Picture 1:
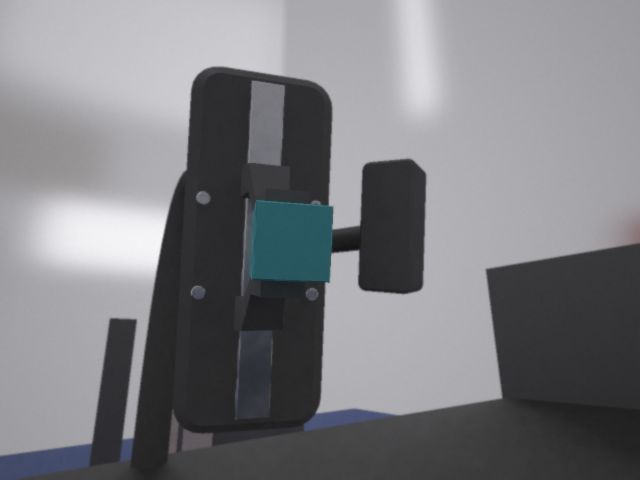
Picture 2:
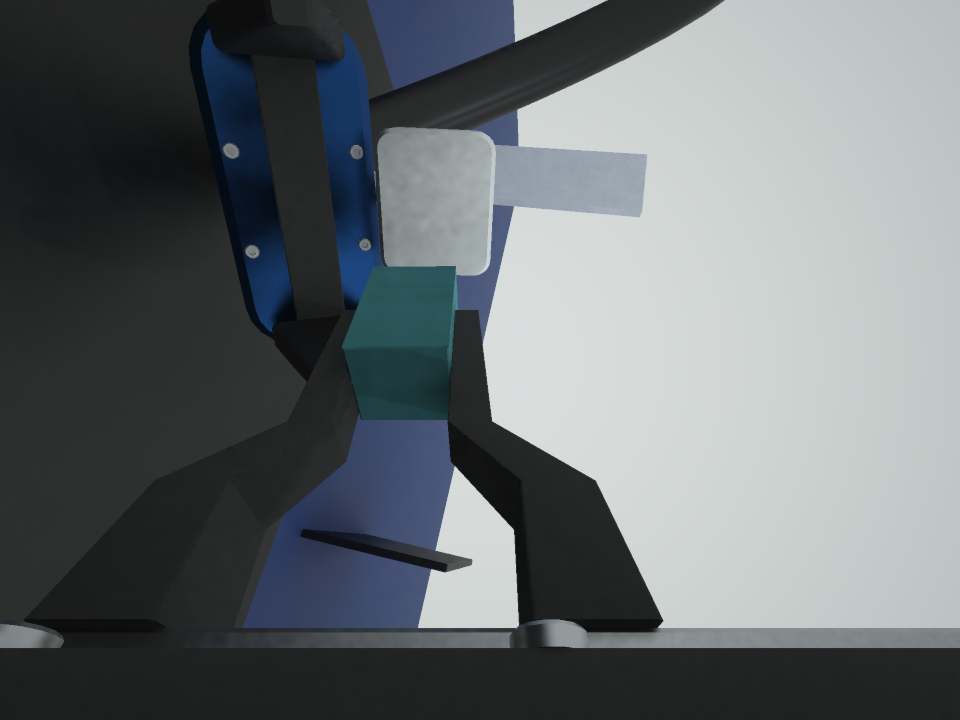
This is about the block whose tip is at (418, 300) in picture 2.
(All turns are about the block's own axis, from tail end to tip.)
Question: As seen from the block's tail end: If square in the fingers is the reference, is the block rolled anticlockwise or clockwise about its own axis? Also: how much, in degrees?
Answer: 0 degrees
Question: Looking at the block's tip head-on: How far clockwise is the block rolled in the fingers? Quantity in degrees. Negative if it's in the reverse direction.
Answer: 0
